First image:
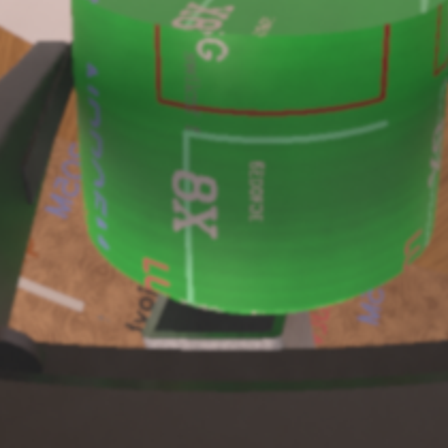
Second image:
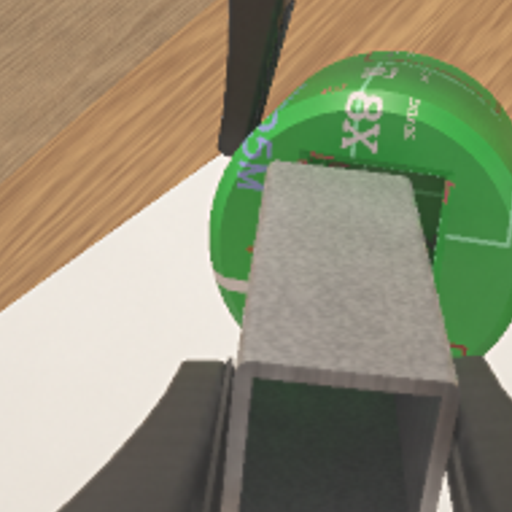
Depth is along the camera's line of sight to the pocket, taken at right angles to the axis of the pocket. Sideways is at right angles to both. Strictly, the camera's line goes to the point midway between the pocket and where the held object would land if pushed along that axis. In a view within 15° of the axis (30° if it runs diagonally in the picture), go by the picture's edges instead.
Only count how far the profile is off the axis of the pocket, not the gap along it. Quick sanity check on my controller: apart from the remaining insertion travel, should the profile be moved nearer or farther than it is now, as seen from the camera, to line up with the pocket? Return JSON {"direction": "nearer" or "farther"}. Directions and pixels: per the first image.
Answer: {"direction": "farther"}

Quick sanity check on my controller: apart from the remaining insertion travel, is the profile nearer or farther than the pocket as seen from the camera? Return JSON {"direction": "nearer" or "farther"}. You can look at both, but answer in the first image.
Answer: {"direction": "nearer"}

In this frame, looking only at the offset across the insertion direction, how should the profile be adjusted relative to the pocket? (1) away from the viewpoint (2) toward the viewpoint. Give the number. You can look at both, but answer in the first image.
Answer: 1

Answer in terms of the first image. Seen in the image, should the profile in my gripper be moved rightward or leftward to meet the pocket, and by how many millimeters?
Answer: Rightward, 5 mm

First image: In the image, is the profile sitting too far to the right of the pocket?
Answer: No

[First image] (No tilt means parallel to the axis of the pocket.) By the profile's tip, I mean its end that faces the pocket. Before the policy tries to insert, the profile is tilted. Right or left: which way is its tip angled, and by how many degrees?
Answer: Left, 10 degrees

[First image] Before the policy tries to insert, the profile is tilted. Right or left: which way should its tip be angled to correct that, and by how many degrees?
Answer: Right, 10 degrees
